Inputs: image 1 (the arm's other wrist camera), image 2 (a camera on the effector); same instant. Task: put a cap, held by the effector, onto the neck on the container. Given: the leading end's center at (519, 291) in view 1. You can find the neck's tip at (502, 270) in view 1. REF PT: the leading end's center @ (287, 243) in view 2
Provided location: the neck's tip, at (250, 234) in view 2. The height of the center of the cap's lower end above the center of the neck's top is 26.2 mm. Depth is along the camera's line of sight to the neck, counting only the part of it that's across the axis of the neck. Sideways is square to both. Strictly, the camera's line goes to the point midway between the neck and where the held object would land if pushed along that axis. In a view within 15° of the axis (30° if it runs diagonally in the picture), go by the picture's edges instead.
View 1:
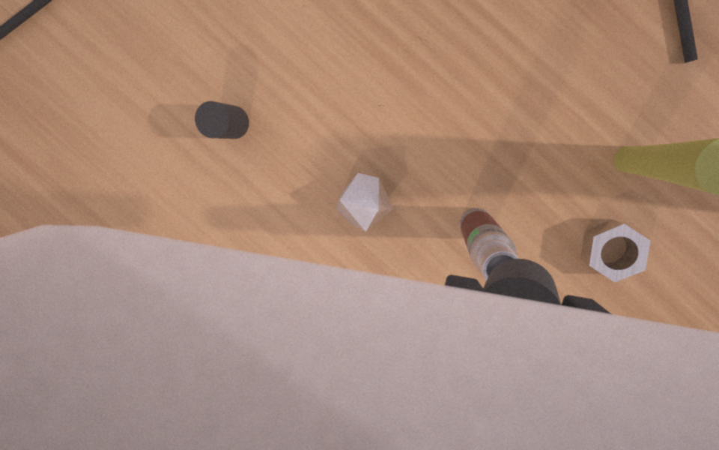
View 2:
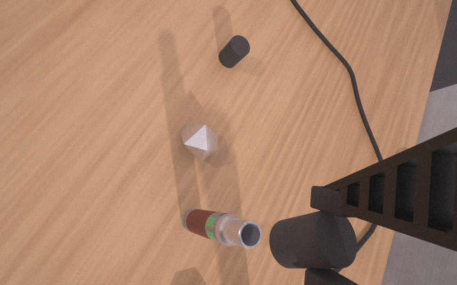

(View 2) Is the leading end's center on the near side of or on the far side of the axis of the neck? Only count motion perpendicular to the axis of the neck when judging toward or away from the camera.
Far side
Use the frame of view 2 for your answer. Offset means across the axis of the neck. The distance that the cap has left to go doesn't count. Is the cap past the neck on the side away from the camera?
Yes
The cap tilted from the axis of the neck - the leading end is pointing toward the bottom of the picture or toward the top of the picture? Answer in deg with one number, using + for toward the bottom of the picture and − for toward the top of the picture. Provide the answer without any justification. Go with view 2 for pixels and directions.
+13
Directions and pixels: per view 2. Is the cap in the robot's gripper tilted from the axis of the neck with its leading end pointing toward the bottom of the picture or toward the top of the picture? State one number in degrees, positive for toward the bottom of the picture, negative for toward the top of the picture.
+13
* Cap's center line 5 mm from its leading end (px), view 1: (519, 296)
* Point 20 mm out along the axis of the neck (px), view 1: (513, 289)
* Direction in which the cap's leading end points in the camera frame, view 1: [0.37, -0.09, 0.93]
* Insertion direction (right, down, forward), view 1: [0.16, -0.18, 0.97]
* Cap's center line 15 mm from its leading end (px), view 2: (314, 239)
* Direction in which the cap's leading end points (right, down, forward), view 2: [-0.47, 0.38, 0.80]
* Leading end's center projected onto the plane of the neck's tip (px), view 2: (253, 234)
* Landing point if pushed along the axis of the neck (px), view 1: (504, 265)
